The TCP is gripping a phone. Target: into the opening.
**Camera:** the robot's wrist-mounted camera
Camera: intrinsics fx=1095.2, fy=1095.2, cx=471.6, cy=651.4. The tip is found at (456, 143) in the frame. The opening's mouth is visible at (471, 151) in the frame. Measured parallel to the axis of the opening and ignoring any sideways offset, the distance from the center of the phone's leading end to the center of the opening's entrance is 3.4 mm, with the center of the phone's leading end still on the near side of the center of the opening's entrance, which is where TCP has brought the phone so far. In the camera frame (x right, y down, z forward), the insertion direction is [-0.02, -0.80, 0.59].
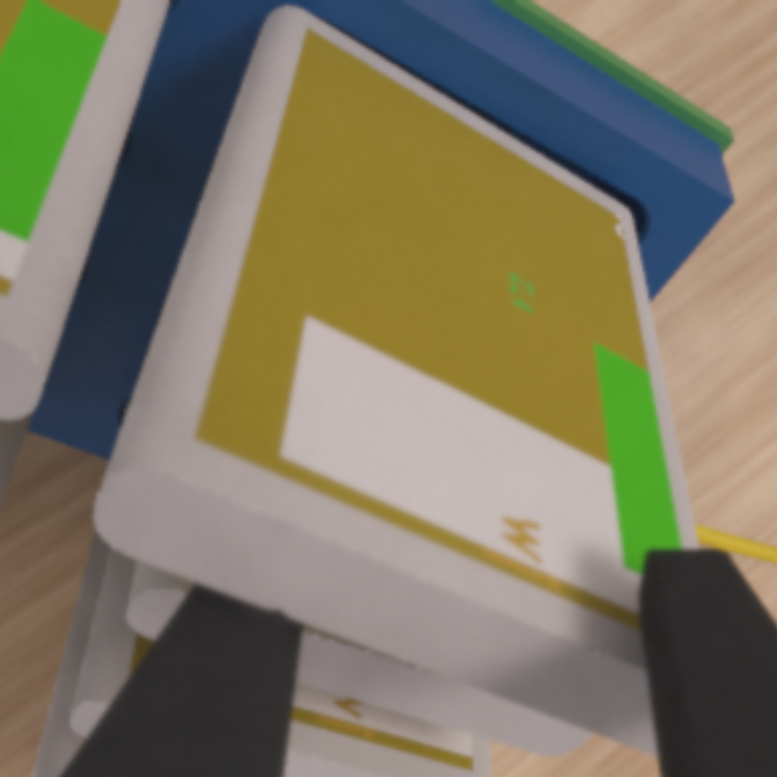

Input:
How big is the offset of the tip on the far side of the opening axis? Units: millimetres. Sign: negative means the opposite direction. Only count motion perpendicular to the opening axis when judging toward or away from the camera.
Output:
-3

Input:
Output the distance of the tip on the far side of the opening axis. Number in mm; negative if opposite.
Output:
-3

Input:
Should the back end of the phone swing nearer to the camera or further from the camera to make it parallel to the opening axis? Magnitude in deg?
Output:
5° further

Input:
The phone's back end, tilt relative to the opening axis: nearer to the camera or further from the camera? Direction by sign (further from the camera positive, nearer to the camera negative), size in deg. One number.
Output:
-5

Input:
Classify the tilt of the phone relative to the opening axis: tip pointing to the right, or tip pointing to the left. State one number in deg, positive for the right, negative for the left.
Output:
1

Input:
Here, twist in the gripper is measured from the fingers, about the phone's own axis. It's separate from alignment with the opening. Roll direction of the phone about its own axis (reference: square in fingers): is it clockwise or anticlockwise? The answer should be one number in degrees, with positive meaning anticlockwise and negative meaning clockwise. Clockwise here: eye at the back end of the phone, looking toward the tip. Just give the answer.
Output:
-31

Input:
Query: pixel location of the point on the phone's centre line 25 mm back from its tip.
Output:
(454, 224)

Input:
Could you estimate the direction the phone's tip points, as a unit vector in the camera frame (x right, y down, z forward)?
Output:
[0.00, -0.75, 0.67]

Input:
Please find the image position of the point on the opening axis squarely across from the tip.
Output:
(471, 162)

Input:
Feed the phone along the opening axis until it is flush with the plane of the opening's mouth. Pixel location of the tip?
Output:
(456, 131)

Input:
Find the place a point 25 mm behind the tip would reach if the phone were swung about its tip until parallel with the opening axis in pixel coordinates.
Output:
(457, 240)

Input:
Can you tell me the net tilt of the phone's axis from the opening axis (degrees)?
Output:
6
